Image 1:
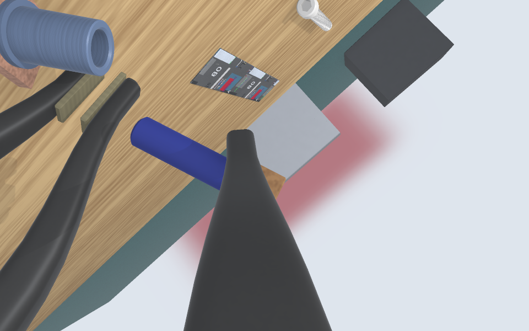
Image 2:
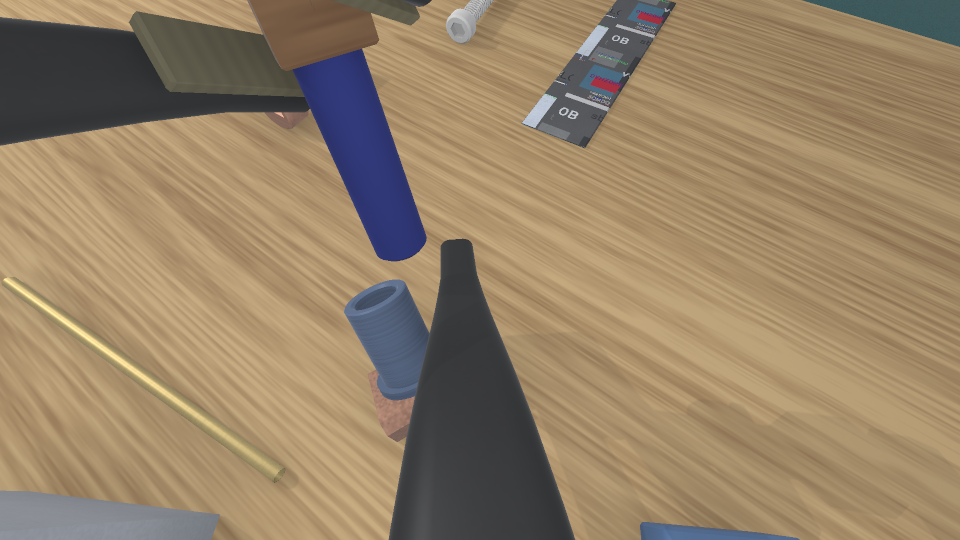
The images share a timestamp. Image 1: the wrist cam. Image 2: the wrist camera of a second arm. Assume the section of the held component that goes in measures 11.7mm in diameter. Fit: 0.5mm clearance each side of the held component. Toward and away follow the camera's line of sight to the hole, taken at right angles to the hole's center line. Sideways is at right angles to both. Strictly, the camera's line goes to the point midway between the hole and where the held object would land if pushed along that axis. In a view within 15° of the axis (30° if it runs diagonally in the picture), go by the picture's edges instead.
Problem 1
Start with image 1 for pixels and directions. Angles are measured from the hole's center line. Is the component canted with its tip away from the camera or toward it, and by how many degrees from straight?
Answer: Tip away from the camera, 6°
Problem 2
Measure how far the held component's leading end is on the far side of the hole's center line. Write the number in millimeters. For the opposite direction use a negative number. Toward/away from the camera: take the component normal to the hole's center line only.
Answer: 0.8
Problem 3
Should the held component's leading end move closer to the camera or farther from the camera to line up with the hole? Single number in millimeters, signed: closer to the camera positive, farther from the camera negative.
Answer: 0.8
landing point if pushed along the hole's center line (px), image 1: [95, 122]
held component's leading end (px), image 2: [402, 247]
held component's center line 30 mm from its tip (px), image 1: [211, 168]
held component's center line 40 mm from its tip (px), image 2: [324, 51]
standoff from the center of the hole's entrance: 15.5 mm
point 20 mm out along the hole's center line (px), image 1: [159, 59]
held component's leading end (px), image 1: [138, 130]
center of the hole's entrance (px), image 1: [102, 49]
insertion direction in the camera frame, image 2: [0.33, 0.87, 0.37]
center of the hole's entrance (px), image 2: [374, 295]
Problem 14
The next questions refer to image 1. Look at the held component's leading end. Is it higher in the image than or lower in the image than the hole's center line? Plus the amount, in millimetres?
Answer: lower, 25.6 mm
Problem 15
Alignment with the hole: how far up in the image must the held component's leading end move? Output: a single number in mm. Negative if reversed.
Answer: 25.6
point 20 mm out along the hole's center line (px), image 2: [341, 232]
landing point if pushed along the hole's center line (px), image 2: [429, 305]
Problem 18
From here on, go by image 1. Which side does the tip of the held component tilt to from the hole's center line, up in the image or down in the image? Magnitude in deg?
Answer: up, 16 deg
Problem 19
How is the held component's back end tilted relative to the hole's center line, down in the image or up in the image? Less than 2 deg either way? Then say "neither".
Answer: down
